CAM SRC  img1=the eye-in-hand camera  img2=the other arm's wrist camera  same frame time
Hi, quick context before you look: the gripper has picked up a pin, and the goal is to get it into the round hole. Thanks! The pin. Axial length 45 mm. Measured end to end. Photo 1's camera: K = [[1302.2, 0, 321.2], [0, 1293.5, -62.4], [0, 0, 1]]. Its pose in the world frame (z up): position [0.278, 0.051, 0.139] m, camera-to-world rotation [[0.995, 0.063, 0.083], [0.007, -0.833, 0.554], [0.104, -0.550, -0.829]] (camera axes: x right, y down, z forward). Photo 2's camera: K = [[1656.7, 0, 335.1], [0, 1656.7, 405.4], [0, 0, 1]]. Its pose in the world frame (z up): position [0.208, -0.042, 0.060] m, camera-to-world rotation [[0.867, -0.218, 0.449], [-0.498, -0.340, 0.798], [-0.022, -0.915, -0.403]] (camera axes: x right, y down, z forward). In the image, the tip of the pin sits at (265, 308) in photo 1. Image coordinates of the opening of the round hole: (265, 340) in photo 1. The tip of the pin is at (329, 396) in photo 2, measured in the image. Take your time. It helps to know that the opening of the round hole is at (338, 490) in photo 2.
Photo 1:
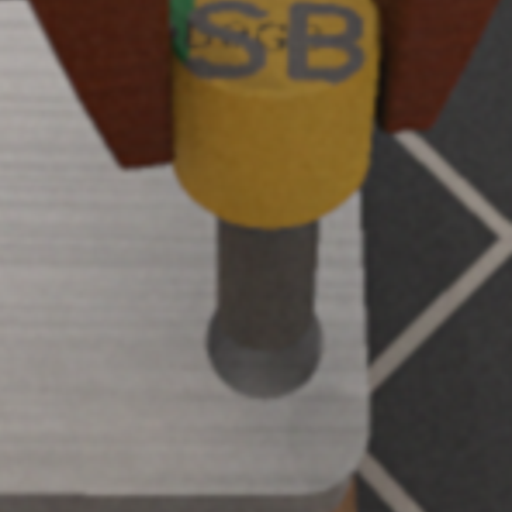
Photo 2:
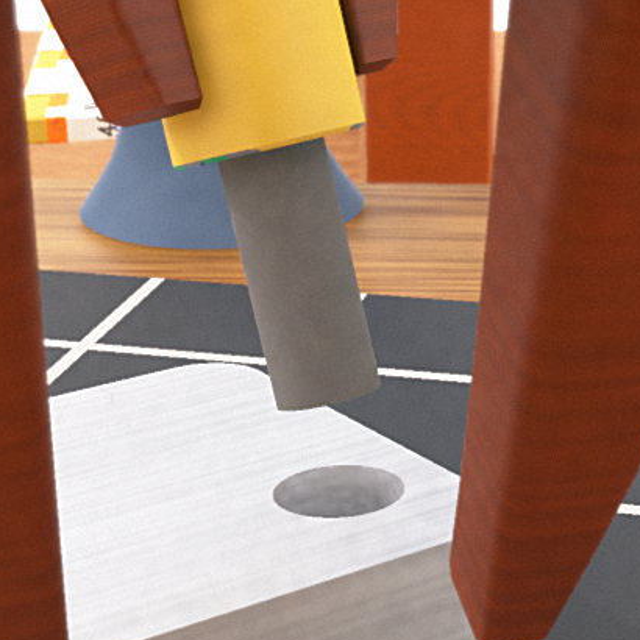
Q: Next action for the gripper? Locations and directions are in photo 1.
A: Swing the pin's back end 5° right and 13° toward the camera, pivoting on its leading end. Then guide it straight in.
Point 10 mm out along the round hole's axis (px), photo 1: (270, 309)
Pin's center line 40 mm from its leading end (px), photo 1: (272, 58)
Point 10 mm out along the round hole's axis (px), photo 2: (333, 404)
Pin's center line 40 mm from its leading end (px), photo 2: (239, 18)
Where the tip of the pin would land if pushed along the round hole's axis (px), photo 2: (335, 493)
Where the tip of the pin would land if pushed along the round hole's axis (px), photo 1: (259, 343)
